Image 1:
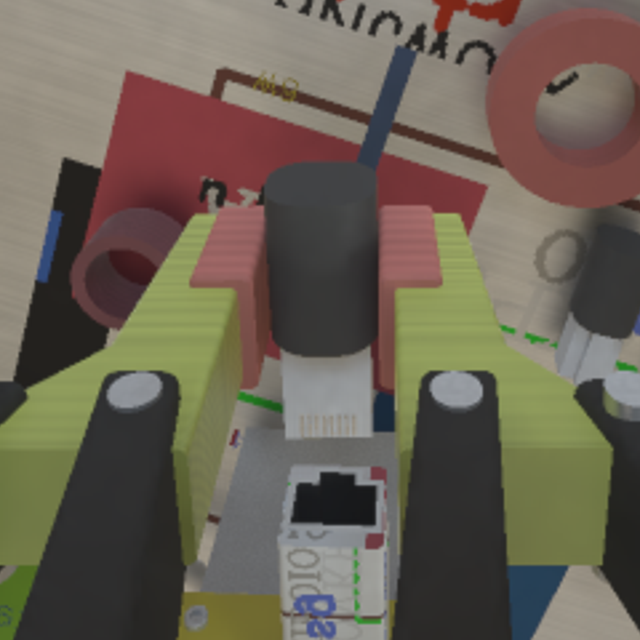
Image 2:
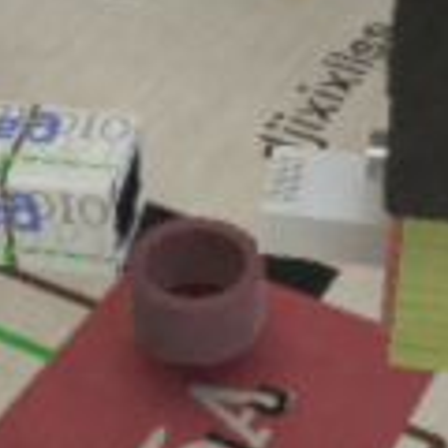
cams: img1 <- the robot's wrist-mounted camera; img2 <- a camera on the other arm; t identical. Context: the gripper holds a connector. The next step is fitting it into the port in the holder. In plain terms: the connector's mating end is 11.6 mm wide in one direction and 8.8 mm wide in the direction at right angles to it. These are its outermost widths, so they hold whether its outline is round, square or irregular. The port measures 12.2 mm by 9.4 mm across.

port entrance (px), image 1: (334,504)
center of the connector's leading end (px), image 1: (330,421)
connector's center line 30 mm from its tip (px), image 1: (322,224)
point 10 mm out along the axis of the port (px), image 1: (333,448)
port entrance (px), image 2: (128,196)
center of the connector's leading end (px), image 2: (264,197)
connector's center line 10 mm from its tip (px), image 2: (350,207)
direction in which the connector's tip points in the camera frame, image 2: [-0.99, -0.12, 0.12]
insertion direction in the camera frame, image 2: [-0.98, -0.11, 0.14]
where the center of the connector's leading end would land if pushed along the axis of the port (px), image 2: (127,182)
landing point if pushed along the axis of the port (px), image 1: (333,516)
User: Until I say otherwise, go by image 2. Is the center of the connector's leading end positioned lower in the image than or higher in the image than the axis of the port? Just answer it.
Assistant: higher
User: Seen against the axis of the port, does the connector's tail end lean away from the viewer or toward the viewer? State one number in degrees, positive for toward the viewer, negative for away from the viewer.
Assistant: -1
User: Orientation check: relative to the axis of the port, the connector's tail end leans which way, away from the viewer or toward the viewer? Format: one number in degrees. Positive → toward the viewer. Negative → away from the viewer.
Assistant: -1
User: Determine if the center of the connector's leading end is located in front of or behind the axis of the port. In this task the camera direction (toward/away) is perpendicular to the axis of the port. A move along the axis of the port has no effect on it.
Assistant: in front
